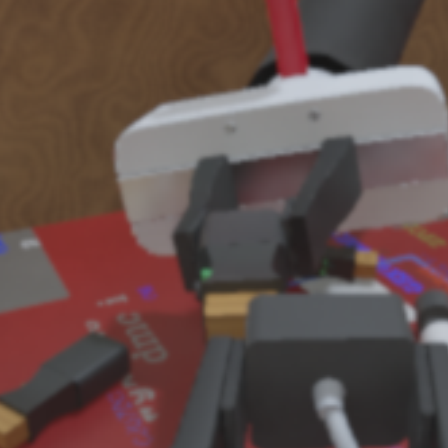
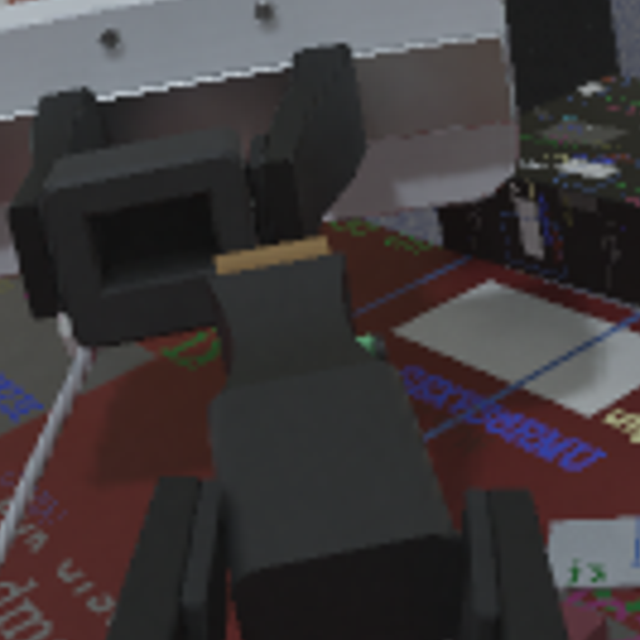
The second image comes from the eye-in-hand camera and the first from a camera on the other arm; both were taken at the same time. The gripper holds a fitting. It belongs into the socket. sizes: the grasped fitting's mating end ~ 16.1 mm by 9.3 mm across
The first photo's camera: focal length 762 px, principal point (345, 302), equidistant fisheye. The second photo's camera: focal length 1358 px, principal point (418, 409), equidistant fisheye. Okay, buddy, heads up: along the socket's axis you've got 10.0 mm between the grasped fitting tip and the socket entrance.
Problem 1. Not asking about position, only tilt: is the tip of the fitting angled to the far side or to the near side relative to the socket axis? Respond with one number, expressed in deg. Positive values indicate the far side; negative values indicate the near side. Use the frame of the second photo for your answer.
-10.7

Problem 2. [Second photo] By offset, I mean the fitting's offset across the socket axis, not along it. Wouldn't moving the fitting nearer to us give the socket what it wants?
Yes

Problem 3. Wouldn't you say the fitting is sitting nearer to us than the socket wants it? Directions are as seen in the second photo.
No

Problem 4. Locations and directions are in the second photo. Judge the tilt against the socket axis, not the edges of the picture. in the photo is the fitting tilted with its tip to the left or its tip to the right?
left

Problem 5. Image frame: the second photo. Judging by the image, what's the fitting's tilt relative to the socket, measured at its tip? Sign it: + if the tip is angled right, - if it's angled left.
-4.0°

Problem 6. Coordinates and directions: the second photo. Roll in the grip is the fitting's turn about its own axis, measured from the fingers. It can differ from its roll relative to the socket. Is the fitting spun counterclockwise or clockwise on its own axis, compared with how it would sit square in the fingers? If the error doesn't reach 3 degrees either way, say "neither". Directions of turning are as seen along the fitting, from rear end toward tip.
counterclockwise
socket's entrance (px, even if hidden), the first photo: (323, 341)
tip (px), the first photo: (242, 332)
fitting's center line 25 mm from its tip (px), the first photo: (243, 290)
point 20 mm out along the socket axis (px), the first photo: (318, 288)
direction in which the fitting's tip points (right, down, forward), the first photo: [0.12, 0.38, -0.92]
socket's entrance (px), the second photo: (155, 243)
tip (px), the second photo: (274, 272)
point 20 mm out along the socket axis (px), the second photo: (149, 286)
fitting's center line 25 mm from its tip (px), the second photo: (295, 365)
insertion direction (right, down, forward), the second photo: [-0.14, -0.41, 0.90]
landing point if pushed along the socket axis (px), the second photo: (271, 251)
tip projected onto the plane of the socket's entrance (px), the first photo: (241, 360)

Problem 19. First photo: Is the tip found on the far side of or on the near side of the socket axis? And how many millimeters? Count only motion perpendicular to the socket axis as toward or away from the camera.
5 mm to the far side

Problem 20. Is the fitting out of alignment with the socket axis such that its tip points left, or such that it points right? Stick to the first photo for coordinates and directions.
right

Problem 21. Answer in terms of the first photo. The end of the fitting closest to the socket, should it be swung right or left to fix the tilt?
It should be swung left.
